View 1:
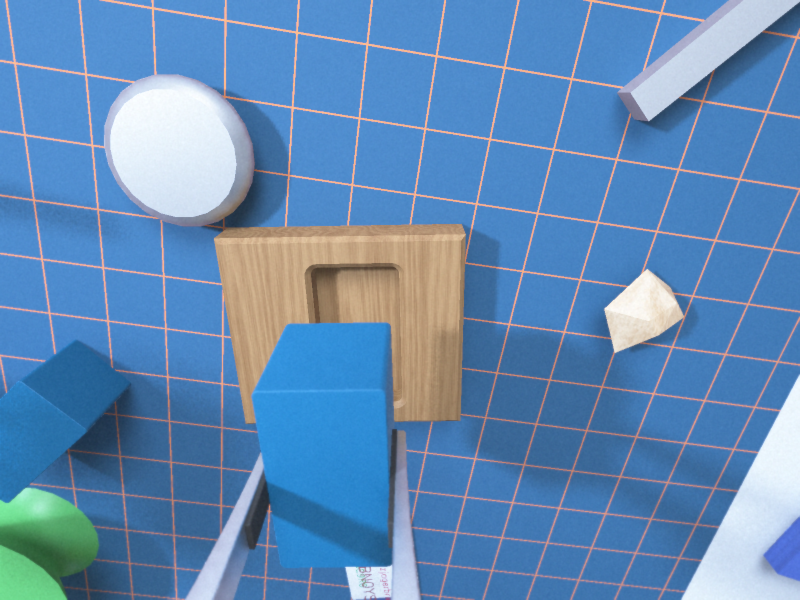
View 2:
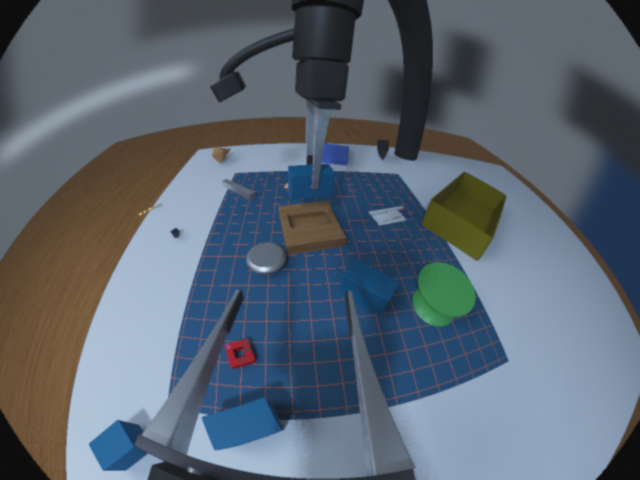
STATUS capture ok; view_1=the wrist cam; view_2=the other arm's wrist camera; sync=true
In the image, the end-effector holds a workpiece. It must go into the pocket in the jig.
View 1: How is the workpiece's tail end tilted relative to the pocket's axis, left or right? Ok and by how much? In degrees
0°
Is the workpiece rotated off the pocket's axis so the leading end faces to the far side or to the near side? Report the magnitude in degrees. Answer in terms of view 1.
Near side, 1°
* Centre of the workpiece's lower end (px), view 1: [344, 405]
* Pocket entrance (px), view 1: [358, 340]
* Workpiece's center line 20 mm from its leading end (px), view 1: [335, 450]
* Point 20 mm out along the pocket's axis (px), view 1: [353, 367]
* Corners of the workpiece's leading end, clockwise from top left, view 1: [284, 323], [390, 321], [396, 475], [304, 476]
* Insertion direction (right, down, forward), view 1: [0.00, -0.39, 0.92]
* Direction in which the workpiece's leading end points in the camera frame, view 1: [0.00, -0.41, 0.91]
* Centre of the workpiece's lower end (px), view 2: [309, 191]
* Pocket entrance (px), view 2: [309, 218]
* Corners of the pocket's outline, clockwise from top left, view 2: [288, 213], [325, 209], [332, 222], [291, 227]
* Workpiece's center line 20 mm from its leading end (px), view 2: [310, 178]
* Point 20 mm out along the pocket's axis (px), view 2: [310, 206]
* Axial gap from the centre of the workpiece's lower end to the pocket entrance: 44 mm
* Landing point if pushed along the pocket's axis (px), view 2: [309, 218]
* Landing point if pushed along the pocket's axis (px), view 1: [358, 338]
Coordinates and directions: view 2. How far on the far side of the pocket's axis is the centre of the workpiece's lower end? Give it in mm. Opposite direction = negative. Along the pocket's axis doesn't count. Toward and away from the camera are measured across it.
0
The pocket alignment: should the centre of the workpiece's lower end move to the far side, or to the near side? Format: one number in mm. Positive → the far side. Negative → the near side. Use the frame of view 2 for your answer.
0
